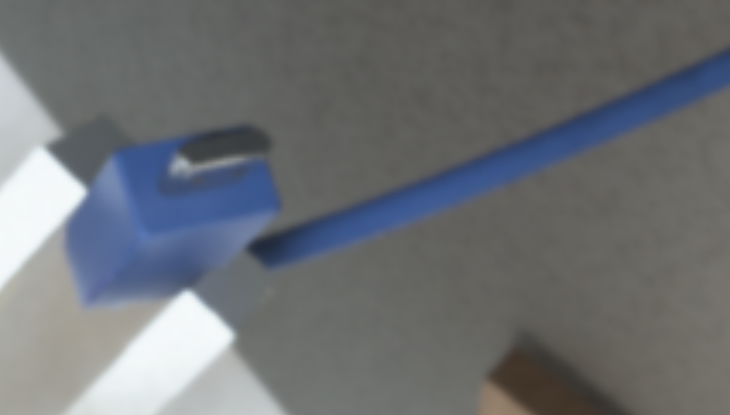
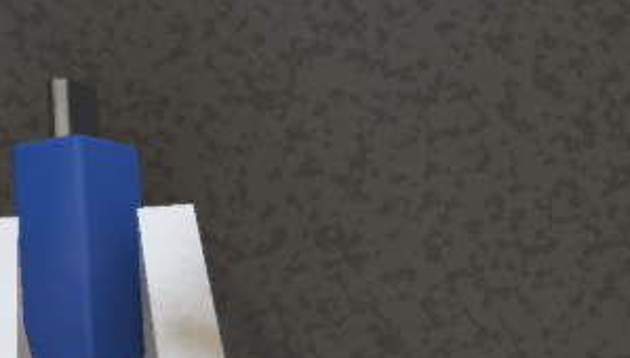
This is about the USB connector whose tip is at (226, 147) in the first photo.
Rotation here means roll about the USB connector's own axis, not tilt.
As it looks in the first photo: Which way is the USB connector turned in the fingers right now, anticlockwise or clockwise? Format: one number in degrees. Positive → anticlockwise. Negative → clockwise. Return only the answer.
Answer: -31
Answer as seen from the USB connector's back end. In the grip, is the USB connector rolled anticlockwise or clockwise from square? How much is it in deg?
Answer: anticlockwise, 31°
